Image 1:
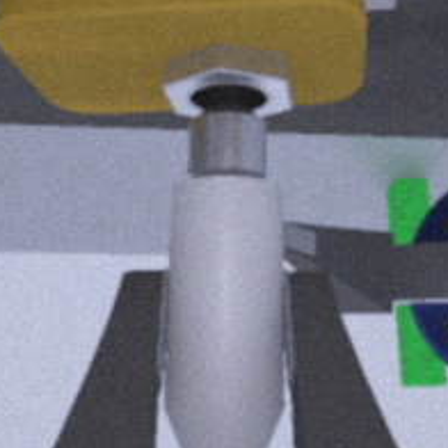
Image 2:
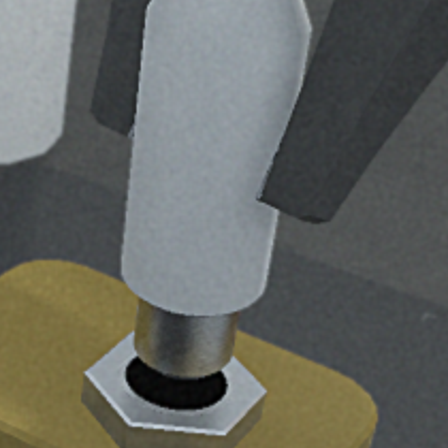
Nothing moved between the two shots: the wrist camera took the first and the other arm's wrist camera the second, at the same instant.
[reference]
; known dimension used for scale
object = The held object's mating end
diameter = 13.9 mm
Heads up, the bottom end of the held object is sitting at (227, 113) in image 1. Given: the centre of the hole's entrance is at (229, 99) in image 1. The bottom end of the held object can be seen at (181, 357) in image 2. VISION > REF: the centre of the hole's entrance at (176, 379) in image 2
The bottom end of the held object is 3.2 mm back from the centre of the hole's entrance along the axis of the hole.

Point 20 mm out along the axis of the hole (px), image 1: (228, 205)
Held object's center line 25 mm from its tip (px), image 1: (226, 253)
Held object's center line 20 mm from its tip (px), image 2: (198, 234)
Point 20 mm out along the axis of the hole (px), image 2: (197, 255)
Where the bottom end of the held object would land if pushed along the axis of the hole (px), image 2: (178, 376)
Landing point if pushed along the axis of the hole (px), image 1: (227, 97)
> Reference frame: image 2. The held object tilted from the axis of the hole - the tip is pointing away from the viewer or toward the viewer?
Away
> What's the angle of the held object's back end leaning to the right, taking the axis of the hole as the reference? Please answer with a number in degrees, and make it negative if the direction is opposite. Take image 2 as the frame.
-2
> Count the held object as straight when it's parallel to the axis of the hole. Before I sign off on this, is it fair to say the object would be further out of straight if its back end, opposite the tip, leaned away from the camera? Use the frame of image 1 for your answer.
Yes
